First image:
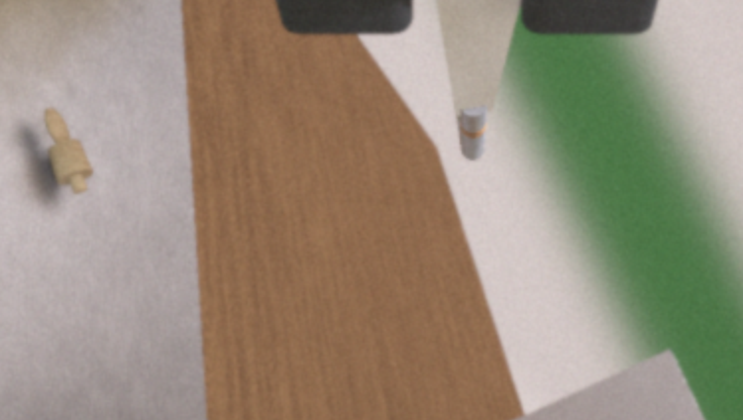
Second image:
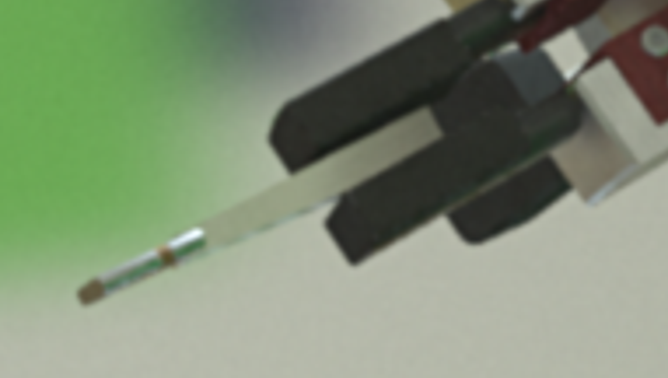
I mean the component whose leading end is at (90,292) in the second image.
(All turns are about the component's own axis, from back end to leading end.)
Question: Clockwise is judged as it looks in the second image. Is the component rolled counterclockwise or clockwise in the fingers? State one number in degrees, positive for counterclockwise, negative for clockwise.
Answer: -8

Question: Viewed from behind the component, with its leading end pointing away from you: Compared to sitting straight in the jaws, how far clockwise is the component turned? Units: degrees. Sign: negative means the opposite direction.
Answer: -8

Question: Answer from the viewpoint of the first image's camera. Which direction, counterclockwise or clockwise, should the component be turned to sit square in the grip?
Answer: clockwise

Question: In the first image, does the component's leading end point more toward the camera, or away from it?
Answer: away

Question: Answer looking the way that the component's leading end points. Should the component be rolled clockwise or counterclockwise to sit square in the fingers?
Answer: clockwise
